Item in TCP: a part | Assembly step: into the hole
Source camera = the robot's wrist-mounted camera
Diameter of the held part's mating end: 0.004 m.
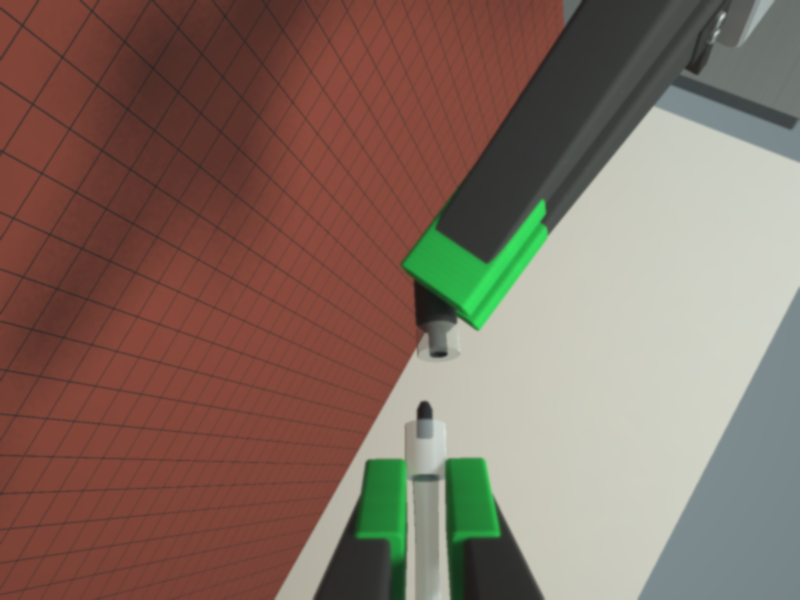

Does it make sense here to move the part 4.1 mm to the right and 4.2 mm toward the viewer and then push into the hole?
Not yet. Swing the part's rear end 2° to the right, pivoting on its tip. Then make that move, and push it straight in.
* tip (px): (424, 401)
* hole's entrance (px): (438, 354)
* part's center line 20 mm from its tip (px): (425, 485)
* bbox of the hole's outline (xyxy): [429, 351, 447, 358]
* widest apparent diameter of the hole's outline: 18 px
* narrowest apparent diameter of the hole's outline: 7 px
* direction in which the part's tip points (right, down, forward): [-0.01, -0.91, 0.42]
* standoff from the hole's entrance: 10.4 mm
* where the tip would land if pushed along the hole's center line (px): (422, 361)
